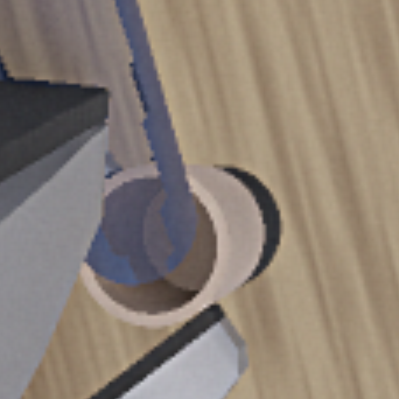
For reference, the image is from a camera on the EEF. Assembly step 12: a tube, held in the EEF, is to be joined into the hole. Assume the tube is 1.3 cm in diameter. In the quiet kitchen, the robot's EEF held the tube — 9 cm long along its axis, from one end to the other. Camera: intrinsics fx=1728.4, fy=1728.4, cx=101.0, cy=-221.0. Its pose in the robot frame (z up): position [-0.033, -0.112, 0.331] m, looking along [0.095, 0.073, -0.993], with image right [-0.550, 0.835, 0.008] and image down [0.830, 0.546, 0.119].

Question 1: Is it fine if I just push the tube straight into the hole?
No. Swing the tube's rear end 3.1° left and 17.3° down in the image, pivoting on its tip. Shift the tube 2.9 mm left and 3.4 mm down in the image. Then push it straight in.

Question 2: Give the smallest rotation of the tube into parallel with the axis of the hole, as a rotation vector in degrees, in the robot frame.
[-8, 15, 4]

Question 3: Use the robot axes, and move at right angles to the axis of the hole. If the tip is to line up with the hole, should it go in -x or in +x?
+x

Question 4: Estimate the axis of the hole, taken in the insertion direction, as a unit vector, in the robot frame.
[0.17, 0.34, -0.92]

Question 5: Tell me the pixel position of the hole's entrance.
x=151, y=245

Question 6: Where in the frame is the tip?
x=134, y=223

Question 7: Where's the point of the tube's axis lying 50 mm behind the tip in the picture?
x=64, y=46

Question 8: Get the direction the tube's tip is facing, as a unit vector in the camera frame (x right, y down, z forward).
[0.13, 0.50, 0.86]

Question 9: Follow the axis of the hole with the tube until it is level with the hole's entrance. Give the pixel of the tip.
x=175, y=215

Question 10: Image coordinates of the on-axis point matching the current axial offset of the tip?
x=107, y=257
